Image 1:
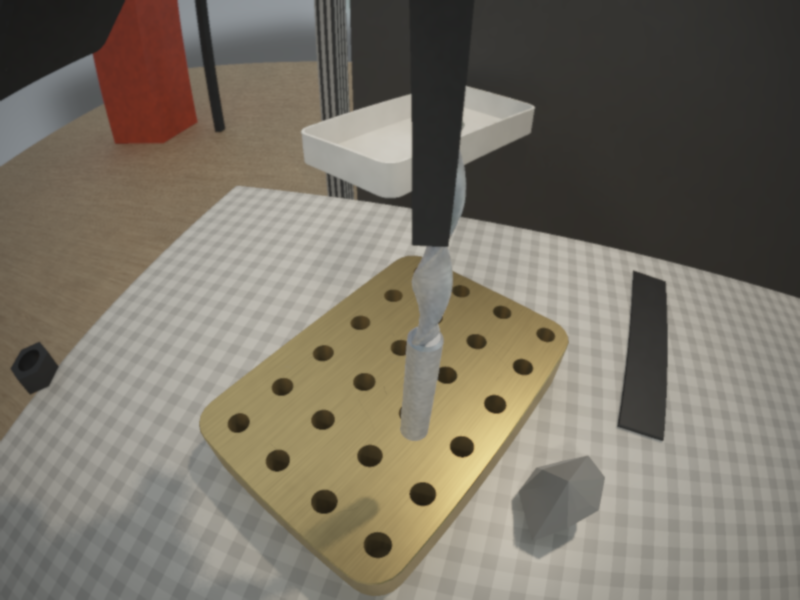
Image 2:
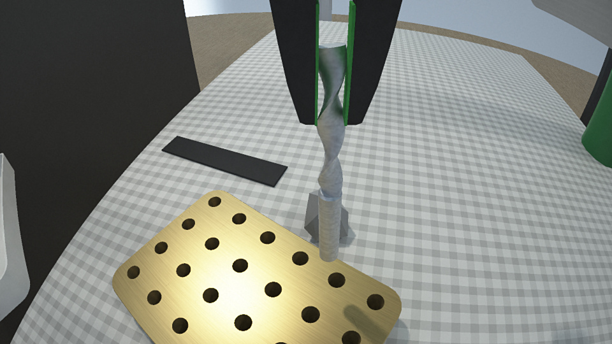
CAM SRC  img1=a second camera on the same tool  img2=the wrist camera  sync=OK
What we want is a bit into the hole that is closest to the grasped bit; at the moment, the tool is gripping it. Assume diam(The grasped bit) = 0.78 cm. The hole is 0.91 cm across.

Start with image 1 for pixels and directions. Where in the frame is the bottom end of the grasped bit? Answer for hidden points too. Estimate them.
(414, 430)
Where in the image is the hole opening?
(422, 494)
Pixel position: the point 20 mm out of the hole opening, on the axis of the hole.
(426, 469)
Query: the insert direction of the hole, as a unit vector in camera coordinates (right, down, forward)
[-0.01, 0.73, 0.68]
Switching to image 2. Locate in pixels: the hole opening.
(336, 280)
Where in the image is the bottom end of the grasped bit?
(328, 255)
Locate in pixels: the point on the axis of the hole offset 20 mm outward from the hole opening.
(339, 261)
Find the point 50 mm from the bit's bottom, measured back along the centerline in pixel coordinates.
(330, 160)
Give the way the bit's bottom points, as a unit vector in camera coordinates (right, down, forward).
[0.04, 0.76, 0.65]
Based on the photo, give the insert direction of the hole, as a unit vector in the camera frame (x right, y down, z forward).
[0.01, 0.74, 0.68]
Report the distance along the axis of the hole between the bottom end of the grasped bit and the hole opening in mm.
33.1 mm
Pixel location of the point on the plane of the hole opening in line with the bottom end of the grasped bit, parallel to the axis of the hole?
(325, 287)
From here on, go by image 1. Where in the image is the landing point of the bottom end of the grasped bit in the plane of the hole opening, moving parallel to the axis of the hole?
(410, 478)
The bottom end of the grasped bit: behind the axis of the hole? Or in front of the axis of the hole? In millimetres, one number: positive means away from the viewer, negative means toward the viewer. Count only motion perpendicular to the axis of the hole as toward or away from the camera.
5.4
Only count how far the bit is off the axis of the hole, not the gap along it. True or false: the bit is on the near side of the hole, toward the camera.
False
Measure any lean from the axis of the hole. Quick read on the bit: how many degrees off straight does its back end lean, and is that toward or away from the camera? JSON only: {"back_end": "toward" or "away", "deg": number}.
{"back_end": "away", "deg": 1.6}
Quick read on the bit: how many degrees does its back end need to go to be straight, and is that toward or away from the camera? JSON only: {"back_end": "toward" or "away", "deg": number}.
{"back_end": "toward", "deg": 1.6}
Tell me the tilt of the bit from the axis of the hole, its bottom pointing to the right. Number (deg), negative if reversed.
-1.7
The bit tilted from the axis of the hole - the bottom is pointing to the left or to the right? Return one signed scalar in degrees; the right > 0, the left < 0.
-1.7
